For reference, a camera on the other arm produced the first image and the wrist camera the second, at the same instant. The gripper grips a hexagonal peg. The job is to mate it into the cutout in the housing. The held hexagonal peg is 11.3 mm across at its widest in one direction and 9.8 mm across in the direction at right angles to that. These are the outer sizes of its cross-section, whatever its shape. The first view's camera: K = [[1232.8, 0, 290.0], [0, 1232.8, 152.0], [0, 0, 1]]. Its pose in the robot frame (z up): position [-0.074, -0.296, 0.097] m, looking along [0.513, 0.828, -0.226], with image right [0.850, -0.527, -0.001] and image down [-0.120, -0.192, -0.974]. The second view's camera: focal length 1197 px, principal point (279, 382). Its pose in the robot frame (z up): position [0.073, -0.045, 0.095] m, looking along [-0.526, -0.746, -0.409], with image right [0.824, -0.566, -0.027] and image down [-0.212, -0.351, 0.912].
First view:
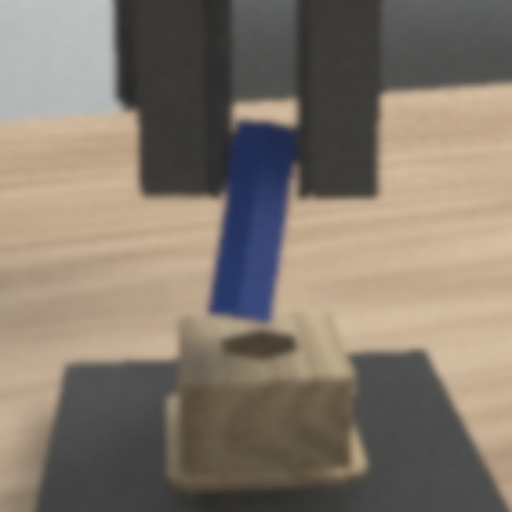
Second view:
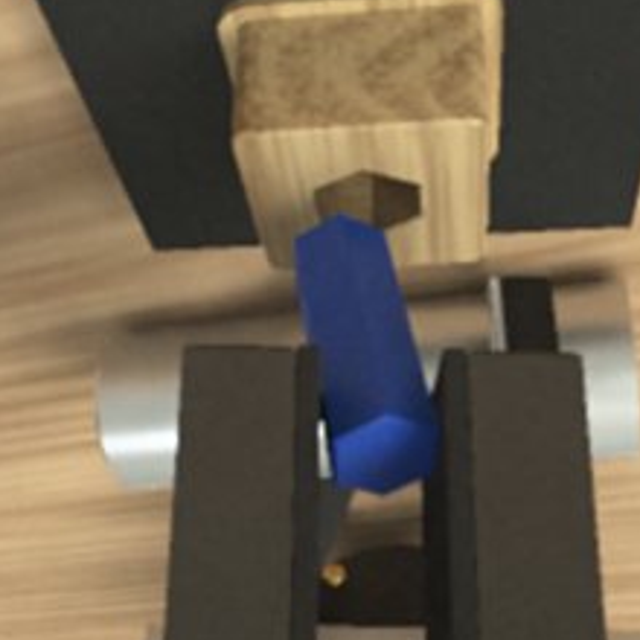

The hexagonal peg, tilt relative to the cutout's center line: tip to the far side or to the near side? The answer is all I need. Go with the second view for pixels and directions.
Far side

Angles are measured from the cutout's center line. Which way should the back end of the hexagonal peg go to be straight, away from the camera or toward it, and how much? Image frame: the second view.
Away from the camera, 21.0 degrees.

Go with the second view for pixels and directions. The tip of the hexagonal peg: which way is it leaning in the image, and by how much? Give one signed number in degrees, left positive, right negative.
8.6°

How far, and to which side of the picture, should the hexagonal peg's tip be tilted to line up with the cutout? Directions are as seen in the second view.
8.6° to the right

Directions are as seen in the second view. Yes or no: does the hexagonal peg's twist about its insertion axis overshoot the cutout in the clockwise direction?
Yes

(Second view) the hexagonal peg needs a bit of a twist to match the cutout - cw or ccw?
ccw

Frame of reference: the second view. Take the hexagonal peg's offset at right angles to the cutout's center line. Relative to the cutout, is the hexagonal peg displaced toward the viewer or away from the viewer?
Away from the viewer

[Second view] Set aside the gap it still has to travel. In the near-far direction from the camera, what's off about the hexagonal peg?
It's too far from the camera.
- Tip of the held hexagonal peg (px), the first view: (239, 319)
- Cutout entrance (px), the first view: (260, 343)
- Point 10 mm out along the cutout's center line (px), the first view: (259, 282)
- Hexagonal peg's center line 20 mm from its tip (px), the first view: (258, 190)
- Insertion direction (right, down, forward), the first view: [0.00, 0.97, 0.23]
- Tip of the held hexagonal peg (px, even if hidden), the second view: (338, 252)
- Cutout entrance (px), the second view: (367, 204)
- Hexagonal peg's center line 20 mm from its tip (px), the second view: (367, 380)
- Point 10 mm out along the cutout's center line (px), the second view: (367, 285)
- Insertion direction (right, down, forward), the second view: [0.03, -0.91, 0.41]
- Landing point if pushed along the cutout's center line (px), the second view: (338, 215)
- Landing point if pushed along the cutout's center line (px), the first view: (239, 348)
